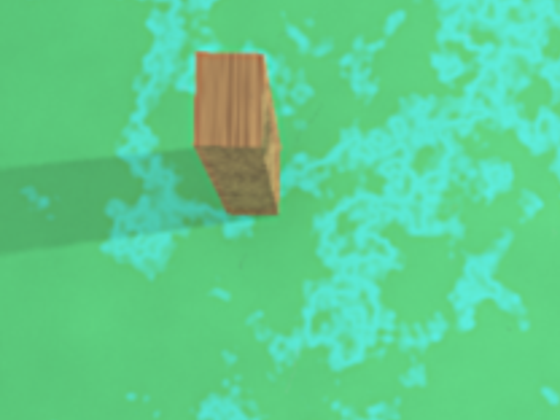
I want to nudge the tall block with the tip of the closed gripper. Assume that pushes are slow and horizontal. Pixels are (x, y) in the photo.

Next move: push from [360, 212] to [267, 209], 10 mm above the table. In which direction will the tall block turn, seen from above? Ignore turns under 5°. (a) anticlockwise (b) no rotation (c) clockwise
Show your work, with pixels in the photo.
In the photo, it goes mostly left.
The center of mass is at [243, 145]. Projected to the push's height, it's at [252, 174].
The push's line passes below the center of mass.
Pushing left, below the center of mass, turns it clockwise.
Answer: c
